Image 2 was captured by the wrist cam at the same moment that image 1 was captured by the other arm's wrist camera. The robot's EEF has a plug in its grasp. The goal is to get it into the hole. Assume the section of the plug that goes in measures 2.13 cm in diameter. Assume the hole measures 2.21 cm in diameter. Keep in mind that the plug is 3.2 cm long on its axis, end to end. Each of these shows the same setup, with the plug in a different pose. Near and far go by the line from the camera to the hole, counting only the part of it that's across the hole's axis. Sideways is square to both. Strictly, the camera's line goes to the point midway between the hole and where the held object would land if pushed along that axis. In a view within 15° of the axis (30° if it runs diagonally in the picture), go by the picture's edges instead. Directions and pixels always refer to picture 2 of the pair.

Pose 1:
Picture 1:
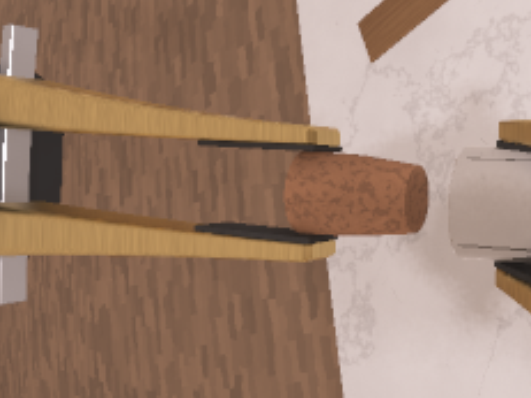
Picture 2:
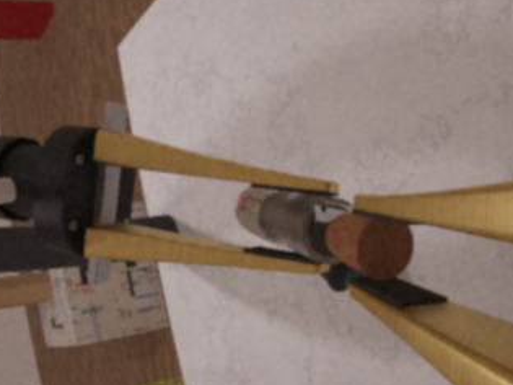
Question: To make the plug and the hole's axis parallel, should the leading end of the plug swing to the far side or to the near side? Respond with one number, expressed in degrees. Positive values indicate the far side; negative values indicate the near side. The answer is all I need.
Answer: 0

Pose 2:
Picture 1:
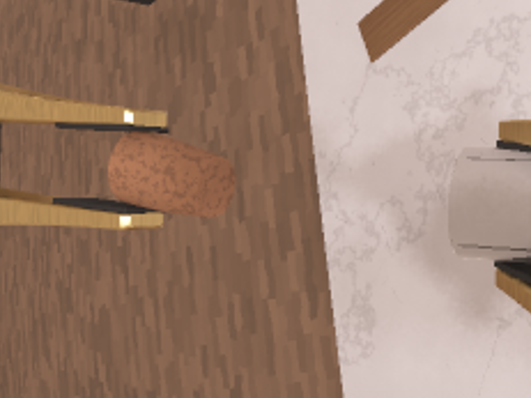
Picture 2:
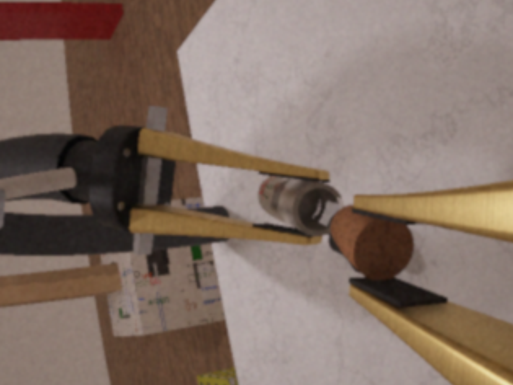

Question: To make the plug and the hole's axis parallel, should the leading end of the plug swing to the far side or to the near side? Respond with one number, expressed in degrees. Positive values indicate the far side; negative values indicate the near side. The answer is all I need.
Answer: 5

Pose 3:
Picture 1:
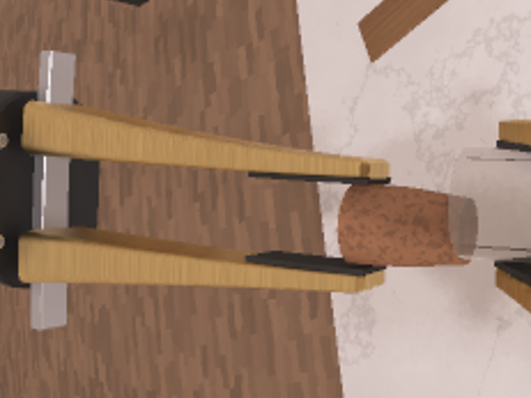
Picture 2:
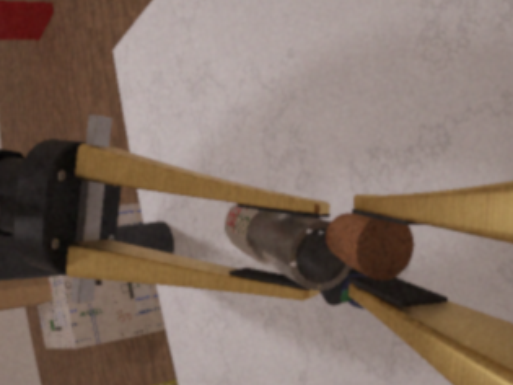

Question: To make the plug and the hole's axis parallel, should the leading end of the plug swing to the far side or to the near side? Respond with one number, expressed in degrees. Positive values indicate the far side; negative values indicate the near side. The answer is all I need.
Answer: 0
